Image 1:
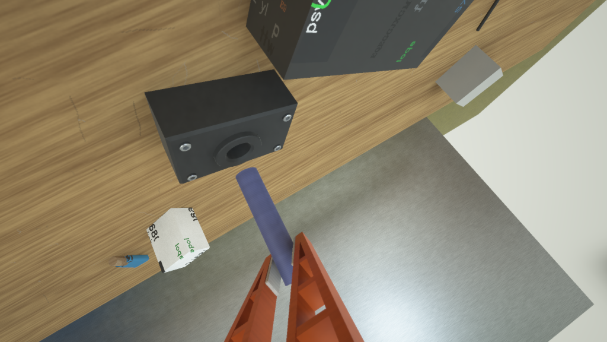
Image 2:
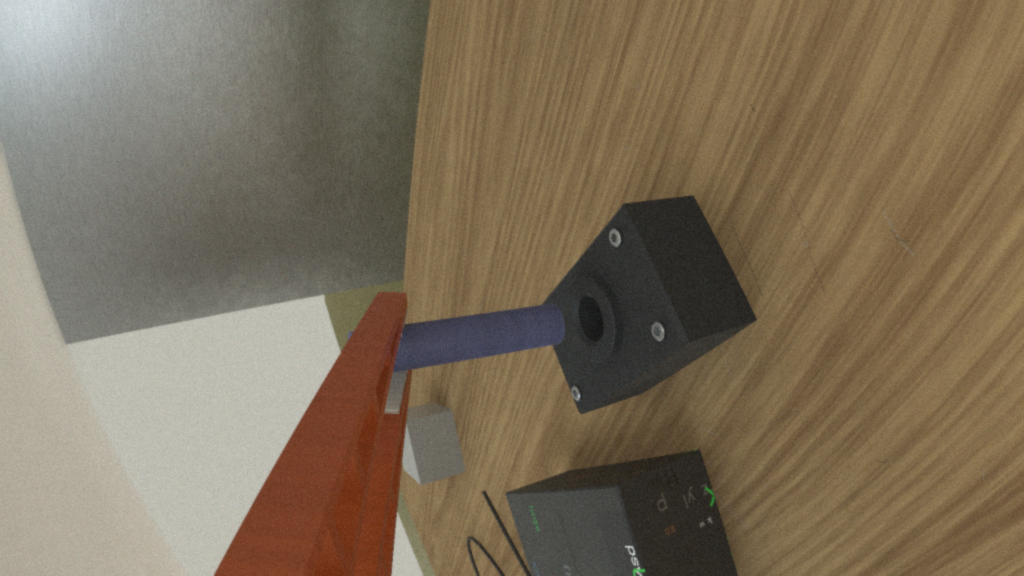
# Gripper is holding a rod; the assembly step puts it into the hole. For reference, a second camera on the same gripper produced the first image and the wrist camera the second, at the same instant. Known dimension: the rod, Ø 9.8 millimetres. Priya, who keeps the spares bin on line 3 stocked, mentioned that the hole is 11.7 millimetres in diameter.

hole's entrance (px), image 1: [239, 152]
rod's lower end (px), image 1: [246, 173]
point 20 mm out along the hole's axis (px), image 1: [260, 189]
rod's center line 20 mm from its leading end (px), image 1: [265, 214]
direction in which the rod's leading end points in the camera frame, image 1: [-0.46, -0.84, 0.27]
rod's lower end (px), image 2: [554, 323]
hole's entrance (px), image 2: [587, 319]
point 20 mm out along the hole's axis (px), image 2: [516, 336]
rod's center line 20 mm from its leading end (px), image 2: [477, 336]
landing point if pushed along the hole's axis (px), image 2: [590, 315]
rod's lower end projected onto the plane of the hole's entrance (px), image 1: [235, 154]
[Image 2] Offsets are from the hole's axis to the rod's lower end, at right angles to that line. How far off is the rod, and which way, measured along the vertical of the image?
1 mm toward the top
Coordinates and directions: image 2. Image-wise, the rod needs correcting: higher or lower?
Lower
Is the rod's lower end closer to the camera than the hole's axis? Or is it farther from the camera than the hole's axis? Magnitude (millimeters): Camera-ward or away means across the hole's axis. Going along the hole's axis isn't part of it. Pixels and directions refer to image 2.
2 mm closer
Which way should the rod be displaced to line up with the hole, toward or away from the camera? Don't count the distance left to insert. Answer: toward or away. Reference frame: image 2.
away
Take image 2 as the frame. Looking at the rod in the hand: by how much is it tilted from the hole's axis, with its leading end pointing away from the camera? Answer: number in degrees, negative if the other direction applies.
1
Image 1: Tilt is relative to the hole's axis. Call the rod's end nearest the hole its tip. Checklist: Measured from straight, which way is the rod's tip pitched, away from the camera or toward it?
The tip is pitched 2° toward the camera.
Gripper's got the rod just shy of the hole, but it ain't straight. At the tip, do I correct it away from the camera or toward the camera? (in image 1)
Away
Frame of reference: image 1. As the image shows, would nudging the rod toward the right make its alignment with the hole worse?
No
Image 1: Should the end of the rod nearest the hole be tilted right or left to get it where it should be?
left
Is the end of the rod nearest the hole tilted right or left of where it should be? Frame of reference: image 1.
right
